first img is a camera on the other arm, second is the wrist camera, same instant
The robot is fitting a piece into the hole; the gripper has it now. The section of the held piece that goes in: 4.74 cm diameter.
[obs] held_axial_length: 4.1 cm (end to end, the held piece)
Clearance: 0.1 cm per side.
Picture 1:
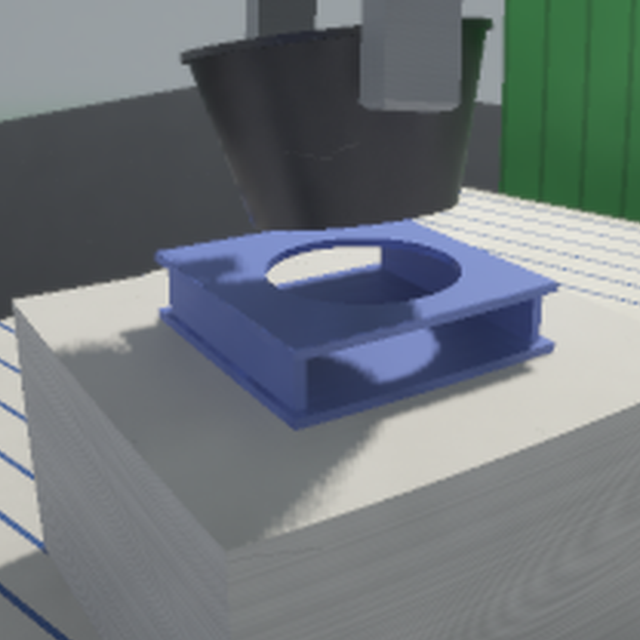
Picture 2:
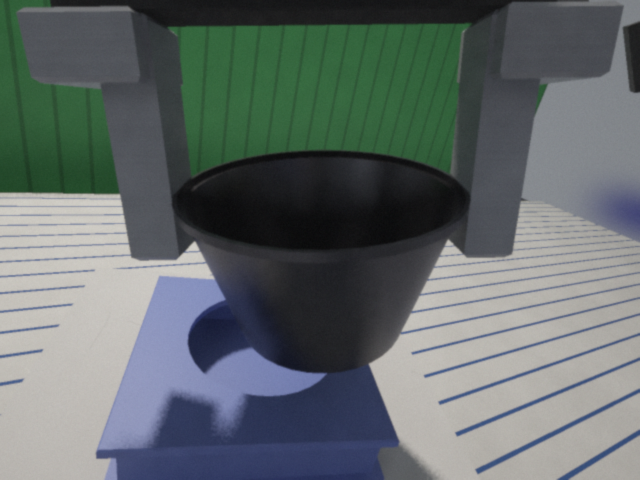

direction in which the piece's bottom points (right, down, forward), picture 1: [0.11, 0.99, 0.06]
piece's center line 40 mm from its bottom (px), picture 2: (320, 186)
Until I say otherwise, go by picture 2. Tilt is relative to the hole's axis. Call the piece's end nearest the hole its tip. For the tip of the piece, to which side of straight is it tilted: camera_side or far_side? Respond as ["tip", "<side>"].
["tip", "far_side"]
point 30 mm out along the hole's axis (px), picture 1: (363, 151)
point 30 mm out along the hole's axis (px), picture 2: (277, 260)
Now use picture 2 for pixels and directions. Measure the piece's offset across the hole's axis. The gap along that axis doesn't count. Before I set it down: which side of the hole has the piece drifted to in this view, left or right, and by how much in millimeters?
Right, 16.4 millimeters
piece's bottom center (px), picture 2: (321, 313)
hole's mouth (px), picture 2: (264, 337)
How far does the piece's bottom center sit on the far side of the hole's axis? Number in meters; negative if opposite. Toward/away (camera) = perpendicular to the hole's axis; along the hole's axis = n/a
-0.0079
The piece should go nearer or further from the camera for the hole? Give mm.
Further, 7.9 mm.
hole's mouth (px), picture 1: (363, 268)
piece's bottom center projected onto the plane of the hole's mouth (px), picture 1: (355, 294)
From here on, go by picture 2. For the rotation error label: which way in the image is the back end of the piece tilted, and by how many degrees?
Left, 11°
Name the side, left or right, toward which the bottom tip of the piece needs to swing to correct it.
left
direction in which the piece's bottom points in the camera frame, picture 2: [0.01, 0.89, 0.45]
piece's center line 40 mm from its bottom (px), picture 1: (336, 39)
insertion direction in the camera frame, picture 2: [-0.19, 0.89, 0.42]
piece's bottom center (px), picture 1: (355, 213)
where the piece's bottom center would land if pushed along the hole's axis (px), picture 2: (310, 362)
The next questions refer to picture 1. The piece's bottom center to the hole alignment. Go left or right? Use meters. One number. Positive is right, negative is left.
0.0020
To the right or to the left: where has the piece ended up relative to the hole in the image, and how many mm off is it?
To the left, 2.0 mm
